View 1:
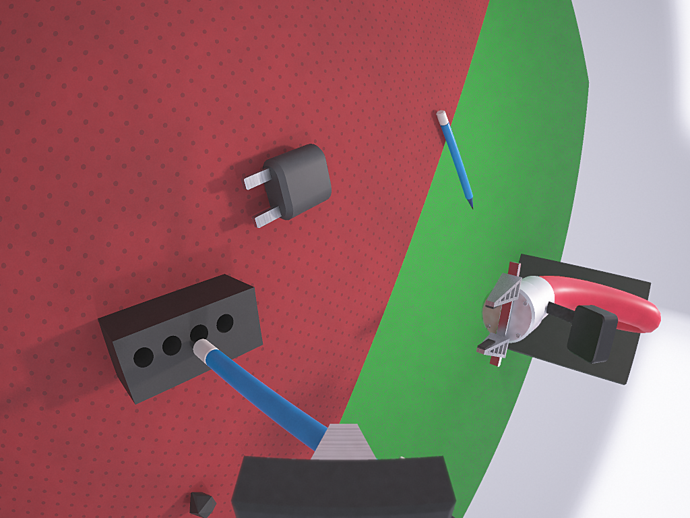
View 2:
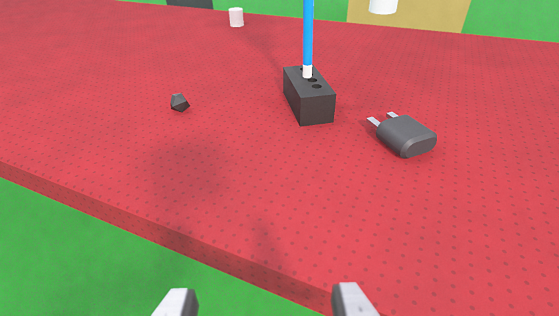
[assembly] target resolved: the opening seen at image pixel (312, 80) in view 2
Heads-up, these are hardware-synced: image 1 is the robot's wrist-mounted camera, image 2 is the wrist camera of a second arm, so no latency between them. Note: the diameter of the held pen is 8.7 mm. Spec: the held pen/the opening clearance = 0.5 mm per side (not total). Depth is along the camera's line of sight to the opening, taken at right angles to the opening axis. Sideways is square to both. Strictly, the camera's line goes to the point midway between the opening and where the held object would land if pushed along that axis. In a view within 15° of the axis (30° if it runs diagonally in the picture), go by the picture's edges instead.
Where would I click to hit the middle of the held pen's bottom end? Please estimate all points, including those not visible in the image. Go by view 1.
[200, 346]
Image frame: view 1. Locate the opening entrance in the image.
[199, 334]
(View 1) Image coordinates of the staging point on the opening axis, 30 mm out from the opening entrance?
[232, 359]
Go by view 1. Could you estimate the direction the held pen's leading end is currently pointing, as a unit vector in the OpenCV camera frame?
[-0.73, -0.22, 0.65]
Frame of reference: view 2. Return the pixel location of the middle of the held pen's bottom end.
[307, 77]
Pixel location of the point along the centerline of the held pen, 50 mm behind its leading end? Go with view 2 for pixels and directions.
[308, 22]
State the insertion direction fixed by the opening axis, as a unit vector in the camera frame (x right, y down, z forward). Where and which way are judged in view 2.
[0.02, 0.79, 0.61]
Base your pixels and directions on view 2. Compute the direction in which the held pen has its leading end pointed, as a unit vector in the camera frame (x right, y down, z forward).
[0.04, 0.79, 0.61]
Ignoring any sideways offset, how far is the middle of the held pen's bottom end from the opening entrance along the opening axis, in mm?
2.8 mm
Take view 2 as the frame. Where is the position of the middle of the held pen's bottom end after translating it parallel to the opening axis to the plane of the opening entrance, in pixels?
[307, 79]
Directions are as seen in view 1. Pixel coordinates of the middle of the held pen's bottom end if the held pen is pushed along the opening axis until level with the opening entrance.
[197, 344]
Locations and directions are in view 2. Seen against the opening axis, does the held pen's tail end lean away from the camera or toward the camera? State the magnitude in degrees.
0°
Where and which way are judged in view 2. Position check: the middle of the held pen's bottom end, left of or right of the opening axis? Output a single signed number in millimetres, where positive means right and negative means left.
-5.2
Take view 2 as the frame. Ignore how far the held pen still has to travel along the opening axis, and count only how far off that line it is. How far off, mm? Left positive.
5.2 mm
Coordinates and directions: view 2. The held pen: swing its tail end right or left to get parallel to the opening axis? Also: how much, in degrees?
Right, 1°
